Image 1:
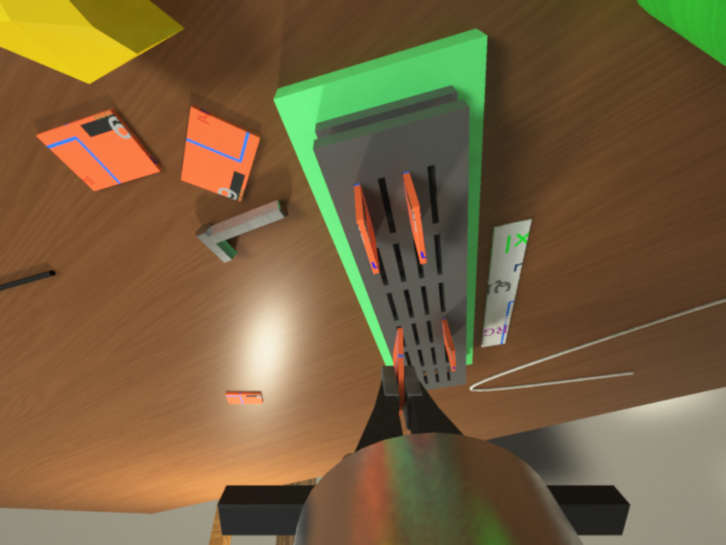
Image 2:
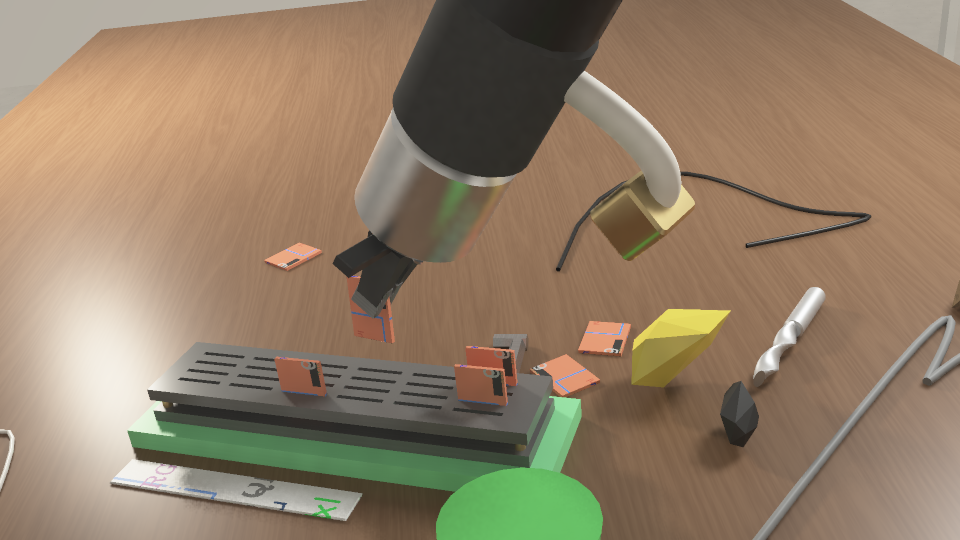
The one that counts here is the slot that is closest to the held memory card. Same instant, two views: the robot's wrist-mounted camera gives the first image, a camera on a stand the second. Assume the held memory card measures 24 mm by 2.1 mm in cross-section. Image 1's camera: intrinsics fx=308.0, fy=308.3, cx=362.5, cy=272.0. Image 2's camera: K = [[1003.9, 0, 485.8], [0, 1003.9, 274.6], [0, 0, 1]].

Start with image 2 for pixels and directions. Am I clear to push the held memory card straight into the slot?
No. Swing the held memory card's rear end 2° to the left and 7° nearer to the camera, pivoting on its leading end. Turn it 14° anticlockwise, as seen from its rear end. Then push it straight in.
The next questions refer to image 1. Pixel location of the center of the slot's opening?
[392, 307]
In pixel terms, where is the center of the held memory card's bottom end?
[397, 340]
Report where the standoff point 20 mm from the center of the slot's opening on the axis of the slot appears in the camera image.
[398, 342]
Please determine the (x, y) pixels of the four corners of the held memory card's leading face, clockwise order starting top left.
[398, 327], [402, 327], [397, 352], [393, 351]
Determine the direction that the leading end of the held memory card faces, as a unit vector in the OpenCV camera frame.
[0.06, -0.77, 0.63]
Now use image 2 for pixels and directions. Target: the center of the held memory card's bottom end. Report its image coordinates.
[374, 339]
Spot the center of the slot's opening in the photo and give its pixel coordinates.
[379, 370]
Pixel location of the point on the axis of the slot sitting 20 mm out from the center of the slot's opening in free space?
[373, 337]
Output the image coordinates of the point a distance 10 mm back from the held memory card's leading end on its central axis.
[372, 320]
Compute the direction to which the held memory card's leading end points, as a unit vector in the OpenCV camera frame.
[0.08, 0.94, 0.34]
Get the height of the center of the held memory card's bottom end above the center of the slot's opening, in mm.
18.8 mm
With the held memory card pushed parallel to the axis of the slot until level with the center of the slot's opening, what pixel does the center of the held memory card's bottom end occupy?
[379, 370]
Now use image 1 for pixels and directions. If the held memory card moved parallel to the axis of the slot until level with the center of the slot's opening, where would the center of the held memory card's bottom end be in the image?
[392, 307]
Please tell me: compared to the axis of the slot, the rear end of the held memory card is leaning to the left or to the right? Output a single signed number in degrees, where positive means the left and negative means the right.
7
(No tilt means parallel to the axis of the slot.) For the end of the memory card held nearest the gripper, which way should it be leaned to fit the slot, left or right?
right
